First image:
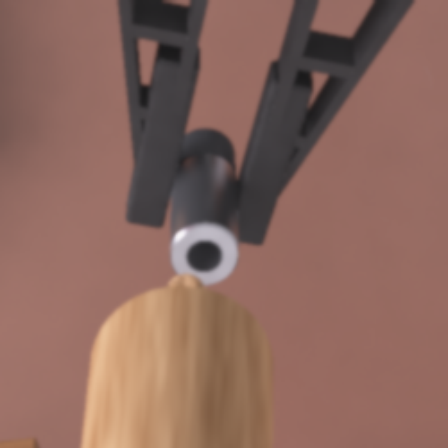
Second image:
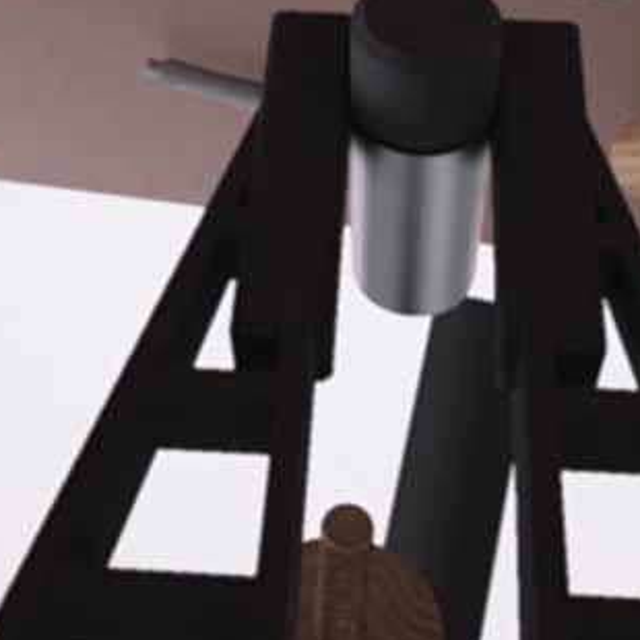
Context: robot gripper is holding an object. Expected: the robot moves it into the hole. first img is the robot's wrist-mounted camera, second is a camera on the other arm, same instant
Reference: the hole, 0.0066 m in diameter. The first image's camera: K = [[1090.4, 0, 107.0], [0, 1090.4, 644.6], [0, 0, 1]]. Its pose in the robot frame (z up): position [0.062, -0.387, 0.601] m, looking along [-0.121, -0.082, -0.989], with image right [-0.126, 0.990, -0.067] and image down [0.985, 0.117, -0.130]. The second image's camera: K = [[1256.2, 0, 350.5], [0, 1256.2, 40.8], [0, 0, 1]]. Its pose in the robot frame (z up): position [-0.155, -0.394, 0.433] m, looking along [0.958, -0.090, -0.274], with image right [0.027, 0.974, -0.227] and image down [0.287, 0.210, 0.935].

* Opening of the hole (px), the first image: (204, 256)
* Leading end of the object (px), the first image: (186, 290)
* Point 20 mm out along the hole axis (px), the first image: (204, 327)
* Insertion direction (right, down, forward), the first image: [0.05, -0.80, 0.60]
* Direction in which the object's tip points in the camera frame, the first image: [0.08, -0.72, 0.69]
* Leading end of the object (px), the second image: (347, 525)
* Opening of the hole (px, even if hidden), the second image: (413, 266)
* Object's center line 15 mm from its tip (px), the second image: (341, 600)
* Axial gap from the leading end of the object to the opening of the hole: 0.0293 m
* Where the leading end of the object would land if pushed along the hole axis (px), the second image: (346, 375)
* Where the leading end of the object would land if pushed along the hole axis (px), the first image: (187, 184)
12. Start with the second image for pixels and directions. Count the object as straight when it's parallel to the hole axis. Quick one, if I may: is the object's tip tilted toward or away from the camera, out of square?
Away
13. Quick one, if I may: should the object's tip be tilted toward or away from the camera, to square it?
Toward
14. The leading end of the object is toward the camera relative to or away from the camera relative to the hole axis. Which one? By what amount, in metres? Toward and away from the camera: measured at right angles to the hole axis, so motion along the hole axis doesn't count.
Toward, 0.0124 m
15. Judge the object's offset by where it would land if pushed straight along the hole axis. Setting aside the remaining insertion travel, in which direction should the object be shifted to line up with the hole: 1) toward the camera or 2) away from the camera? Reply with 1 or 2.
2
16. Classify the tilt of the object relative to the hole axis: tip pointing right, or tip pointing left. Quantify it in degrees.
Right, 2.8°
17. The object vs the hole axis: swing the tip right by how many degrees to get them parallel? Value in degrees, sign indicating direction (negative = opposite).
-2.8
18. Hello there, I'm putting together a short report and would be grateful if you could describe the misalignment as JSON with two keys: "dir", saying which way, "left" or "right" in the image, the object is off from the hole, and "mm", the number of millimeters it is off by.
{"dir": "left", "mm": 6.0}
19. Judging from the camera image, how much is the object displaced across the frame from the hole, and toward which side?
6.0 mm toward the left
